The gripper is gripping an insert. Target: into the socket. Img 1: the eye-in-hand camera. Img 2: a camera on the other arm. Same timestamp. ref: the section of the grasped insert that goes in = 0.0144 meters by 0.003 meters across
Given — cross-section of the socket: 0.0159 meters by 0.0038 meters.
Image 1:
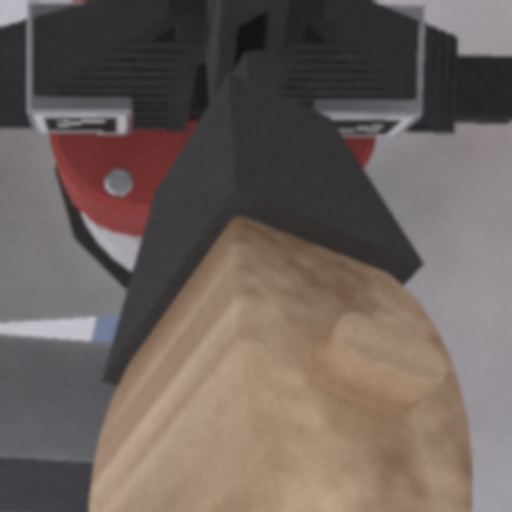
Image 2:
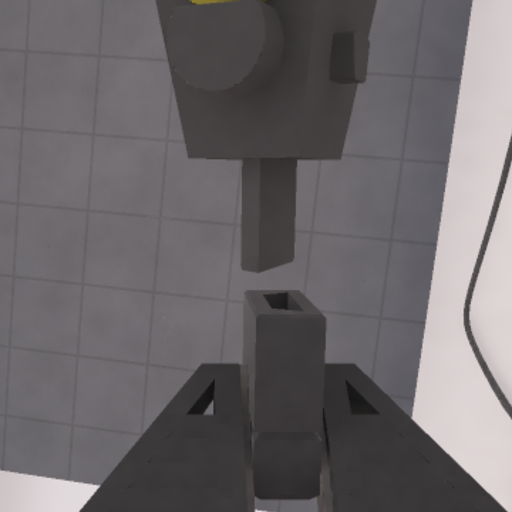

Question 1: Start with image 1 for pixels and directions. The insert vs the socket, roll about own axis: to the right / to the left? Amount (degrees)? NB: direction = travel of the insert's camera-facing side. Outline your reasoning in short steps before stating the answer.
Across its tip, its midline runs from (224, 84) to (243, 92)
Matched to the socket, that would run from (223, 88) to (245, 88)
So it's rolled about 25° to the right
Answer: 25° right

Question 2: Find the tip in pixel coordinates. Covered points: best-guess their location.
(234, 88)

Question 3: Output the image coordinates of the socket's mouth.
(248, 66)

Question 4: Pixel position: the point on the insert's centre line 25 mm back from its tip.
(244, 218)

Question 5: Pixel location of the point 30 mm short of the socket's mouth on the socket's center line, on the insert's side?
(263, 219)

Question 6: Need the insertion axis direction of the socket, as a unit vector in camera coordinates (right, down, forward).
[0.01, -0.81, 0.59]

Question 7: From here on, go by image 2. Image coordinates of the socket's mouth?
(281, 301)

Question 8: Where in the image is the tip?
(266, 266)

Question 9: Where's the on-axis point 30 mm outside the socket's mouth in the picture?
(287, 61)

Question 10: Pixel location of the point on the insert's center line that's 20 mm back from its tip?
(269, 106)

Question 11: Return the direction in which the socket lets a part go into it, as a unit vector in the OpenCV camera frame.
[0.00, 0.98, 0.21]

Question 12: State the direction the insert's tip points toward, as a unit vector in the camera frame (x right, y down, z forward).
[0.00, 0.98, 0.21]

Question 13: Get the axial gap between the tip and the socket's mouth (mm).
4.6

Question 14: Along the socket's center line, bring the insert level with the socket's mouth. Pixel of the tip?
(265, 301)

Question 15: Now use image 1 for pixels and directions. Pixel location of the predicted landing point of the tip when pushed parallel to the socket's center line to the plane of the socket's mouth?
(232, 67)
